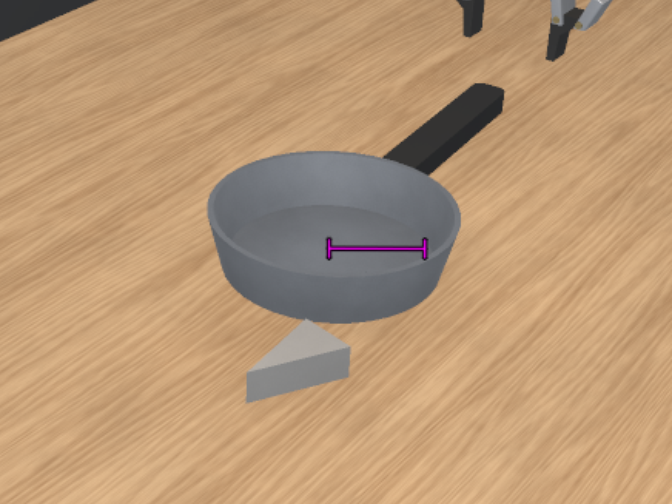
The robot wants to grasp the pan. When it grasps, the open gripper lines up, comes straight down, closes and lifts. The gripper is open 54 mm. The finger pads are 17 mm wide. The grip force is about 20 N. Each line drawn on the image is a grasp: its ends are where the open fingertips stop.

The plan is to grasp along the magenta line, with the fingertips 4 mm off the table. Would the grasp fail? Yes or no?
Yes
